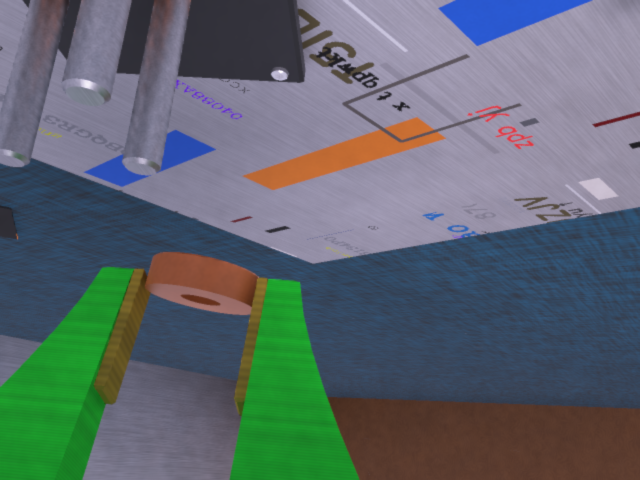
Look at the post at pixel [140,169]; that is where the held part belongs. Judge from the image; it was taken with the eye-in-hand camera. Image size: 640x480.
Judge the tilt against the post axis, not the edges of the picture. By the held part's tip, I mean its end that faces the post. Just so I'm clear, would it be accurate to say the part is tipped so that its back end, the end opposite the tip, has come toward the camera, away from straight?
No
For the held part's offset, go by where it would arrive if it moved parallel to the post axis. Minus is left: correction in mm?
-14 mm
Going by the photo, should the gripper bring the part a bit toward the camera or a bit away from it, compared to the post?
A bit toward the camera, 11 mm.
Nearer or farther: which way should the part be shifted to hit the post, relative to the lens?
Nearer
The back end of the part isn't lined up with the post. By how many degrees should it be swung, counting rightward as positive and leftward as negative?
+5°
